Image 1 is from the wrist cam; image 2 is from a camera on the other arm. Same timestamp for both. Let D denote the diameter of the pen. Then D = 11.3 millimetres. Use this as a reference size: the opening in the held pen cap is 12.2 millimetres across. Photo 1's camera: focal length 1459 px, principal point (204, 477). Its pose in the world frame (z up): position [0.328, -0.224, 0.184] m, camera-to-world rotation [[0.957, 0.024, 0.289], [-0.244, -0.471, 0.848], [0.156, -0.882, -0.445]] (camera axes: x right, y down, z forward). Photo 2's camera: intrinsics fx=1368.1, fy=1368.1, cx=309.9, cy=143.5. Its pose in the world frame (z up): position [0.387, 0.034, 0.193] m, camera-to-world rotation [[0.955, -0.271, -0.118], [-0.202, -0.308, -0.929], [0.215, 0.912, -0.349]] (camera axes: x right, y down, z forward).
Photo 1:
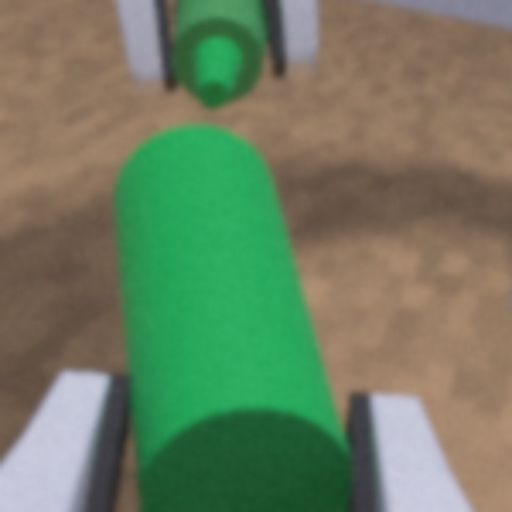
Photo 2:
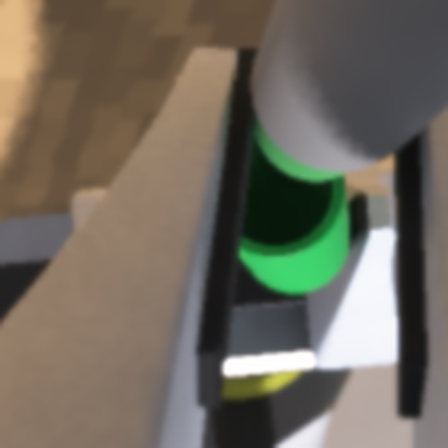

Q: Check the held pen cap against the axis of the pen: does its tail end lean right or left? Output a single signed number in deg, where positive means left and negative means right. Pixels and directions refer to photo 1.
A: -8

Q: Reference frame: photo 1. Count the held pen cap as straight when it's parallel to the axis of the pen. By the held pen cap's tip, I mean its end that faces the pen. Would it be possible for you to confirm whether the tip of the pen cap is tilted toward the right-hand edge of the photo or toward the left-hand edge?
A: It is tilted toward the left-hand edge.

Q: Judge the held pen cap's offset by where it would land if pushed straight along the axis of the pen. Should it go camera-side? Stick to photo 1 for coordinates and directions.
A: No.

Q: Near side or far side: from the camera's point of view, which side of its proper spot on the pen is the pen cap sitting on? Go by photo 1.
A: Near side

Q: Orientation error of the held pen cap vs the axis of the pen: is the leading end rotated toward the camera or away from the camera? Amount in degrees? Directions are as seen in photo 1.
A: 3° away

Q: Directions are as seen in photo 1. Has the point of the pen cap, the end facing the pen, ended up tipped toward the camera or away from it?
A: Away from it
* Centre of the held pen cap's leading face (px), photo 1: (193, 198)
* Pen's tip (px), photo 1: (213, 95)
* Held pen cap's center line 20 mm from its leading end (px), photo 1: (213, 310)
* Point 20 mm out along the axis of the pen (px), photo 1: (201, 187)
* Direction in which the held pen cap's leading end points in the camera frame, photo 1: [-0.09, -0.60, 0.79]
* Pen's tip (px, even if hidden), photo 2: (304, 134)
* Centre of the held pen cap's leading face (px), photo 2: (275, 188)
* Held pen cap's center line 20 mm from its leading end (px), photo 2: (285, 214)
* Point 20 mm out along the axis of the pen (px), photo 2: (282, 166)
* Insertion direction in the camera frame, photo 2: [0.11, -0.15, -0.98]
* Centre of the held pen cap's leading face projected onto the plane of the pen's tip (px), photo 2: (300, 153)
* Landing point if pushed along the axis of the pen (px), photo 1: (209, 80)
